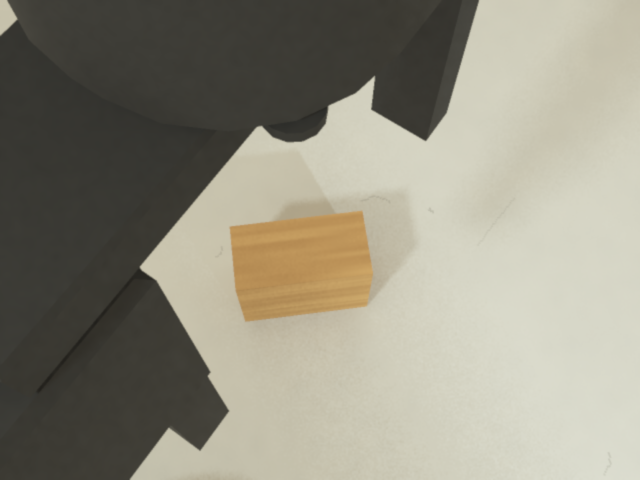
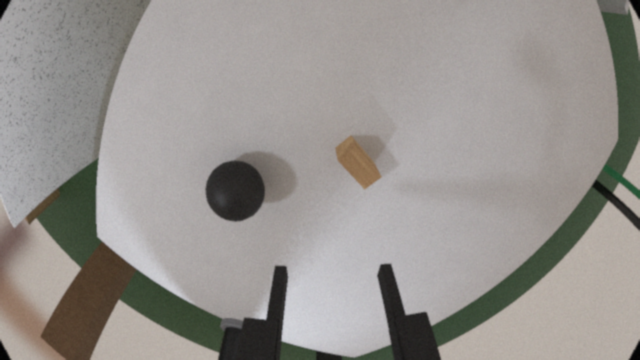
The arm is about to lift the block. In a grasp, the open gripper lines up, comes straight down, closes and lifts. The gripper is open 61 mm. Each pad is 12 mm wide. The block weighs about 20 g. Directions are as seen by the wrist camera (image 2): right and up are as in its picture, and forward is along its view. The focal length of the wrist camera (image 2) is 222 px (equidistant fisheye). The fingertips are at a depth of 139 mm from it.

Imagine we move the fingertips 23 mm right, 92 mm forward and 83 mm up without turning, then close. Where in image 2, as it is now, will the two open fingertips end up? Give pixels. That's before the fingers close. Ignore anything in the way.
(321, 157) and (378, 158)

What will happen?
It's held firmly, and lifts cleanly.
